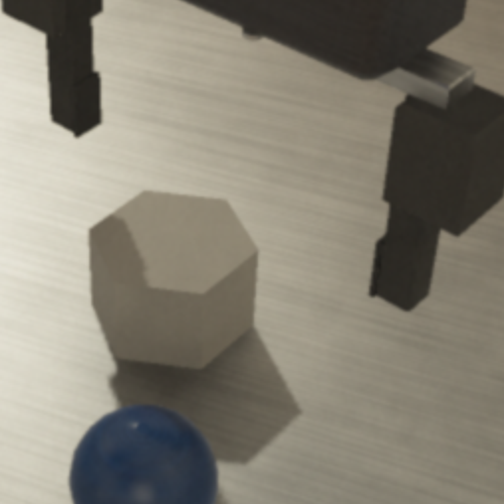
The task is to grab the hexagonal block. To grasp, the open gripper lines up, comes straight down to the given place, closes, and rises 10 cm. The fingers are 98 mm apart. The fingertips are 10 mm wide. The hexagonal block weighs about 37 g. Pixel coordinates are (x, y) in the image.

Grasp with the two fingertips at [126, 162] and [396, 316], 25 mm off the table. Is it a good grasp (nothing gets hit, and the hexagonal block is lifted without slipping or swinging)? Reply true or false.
false
